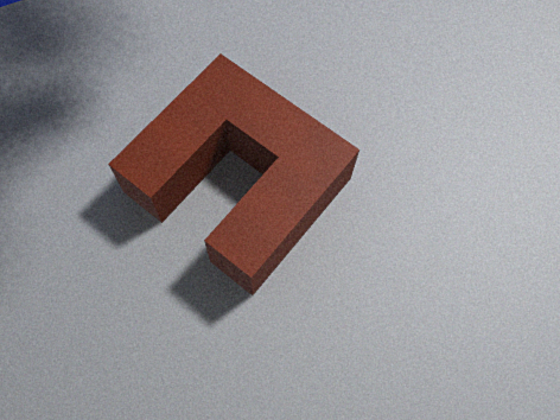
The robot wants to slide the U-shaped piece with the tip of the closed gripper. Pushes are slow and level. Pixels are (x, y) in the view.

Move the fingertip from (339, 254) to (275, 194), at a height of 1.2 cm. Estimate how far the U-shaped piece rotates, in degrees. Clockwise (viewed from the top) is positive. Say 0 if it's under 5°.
0
